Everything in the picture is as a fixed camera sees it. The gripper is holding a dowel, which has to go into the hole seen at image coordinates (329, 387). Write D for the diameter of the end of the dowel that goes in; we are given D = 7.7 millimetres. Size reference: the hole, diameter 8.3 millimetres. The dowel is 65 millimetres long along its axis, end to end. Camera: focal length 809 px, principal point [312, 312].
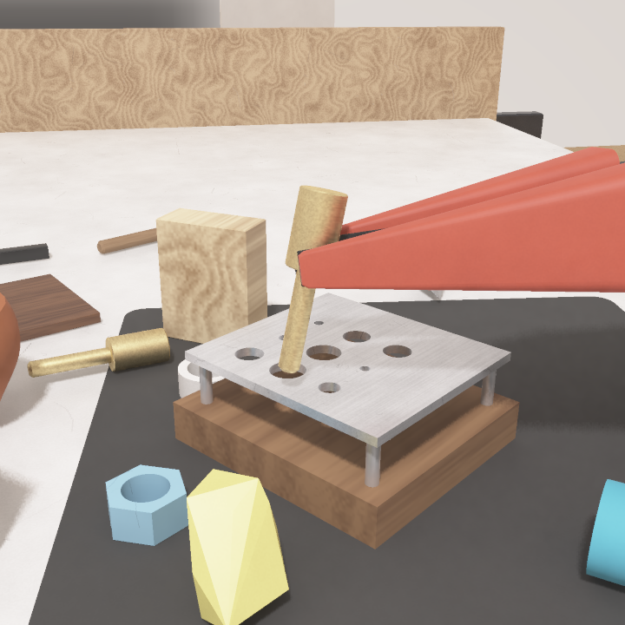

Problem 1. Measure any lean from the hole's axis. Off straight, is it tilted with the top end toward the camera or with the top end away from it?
Top away
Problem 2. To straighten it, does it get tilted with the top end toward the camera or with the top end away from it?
Top toward
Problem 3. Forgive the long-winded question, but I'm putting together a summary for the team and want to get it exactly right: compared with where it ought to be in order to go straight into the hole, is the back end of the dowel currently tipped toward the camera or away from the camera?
Away
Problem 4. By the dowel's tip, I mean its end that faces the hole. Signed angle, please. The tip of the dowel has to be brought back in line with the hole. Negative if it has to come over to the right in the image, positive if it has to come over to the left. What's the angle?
-11°
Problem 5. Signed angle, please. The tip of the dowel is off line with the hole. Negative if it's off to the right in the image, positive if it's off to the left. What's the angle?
11°
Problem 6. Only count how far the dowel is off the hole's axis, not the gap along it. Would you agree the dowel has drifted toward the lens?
Yes
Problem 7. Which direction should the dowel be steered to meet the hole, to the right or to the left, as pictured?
It should be steered to the right.
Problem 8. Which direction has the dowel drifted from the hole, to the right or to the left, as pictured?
It has drifted to the left.
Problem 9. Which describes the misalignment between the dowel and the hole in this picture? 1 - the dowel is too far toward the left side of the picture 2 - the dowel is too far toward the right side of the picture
1
